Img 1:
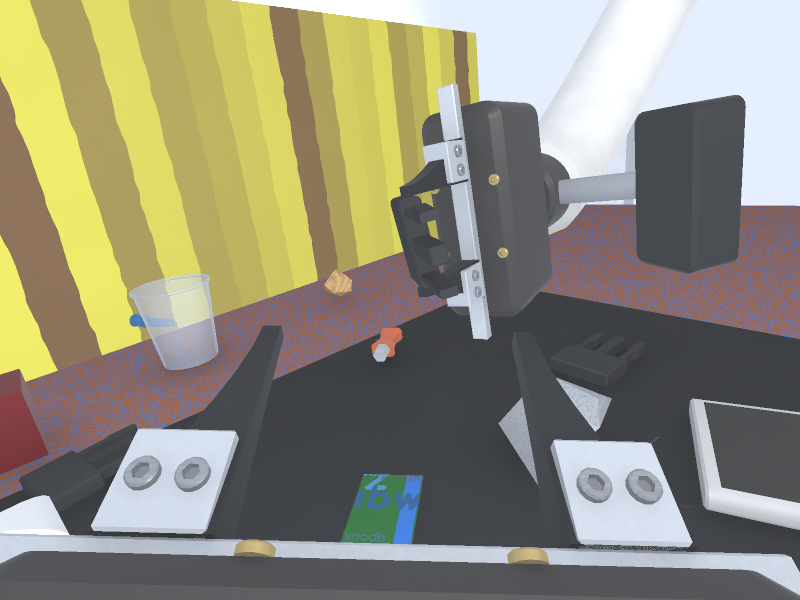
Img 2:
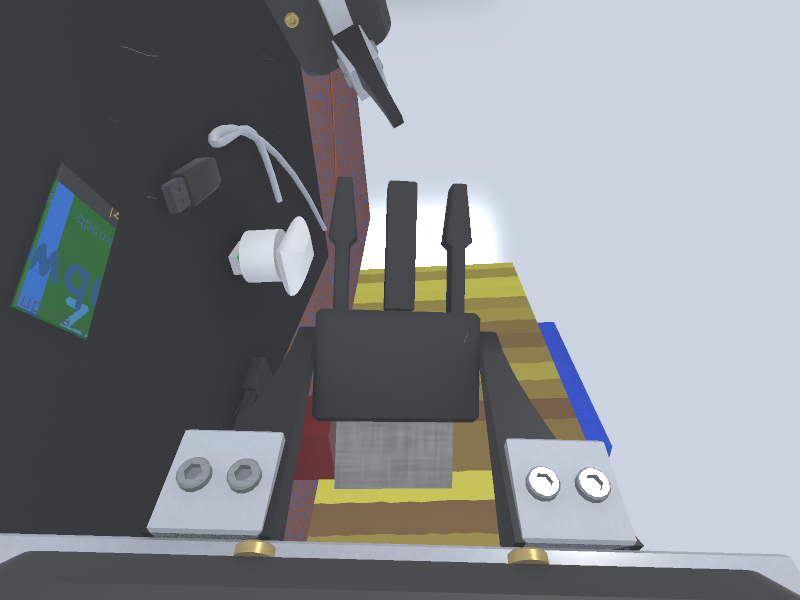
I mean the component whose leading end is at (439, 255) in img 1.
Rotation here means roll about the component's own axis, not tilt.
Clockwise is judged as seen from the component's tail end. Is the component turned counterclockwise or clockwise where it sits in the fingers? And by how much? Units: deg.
Clockwise, 5.3 deg
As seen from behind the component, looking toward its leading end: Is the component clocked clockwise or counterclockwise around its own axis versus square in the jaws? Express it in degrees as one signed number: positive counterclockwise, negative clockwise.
-5.3
